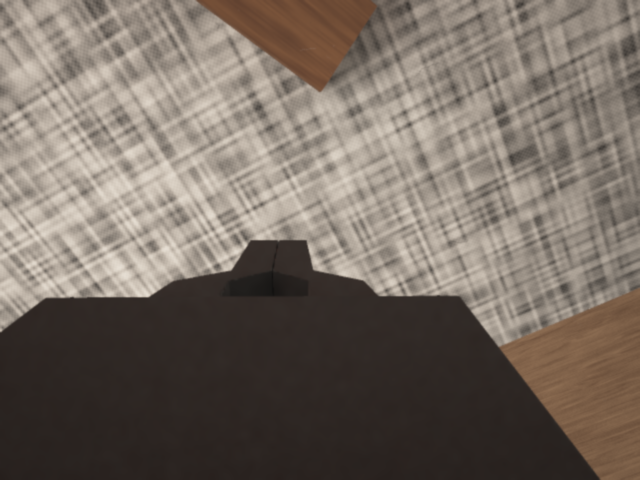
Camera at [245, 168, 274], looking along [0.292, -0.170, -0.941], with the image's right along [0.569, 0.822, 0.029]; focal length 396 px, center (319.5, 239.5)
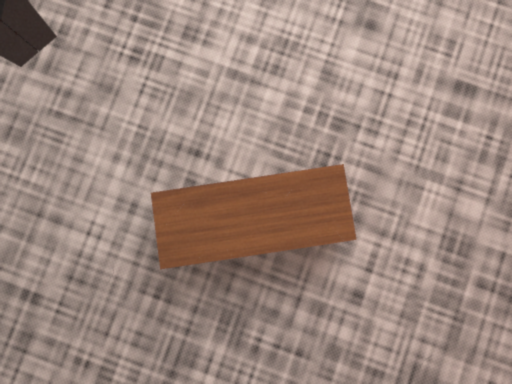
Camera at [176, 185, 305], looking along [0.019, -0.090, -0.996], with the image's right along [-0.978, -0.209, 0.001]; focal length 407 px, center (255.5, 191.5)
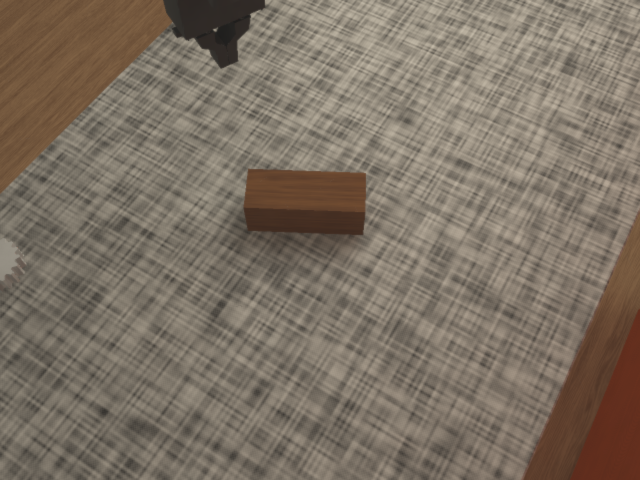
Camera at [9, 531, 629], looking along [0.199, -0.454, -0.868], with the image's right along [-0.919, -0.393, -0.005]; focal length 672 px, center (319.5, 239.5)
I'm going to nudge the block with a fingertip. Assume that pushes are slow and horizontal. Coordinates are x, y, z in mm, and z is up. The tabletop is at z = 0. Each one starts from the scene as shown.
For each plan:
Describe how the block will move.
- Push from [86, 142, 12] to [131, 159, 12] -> It slides along with almost no turn.
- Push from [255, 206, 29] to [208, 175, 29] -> It slides, and turns clockwise by about 10° (seen from above).
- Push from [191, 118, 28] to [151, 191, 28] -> It slides, and turns clockwise by about 45° (seen from above).
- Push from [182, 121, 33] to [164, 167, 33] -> It slides, and turns clockwise by about 25° (seen from above).
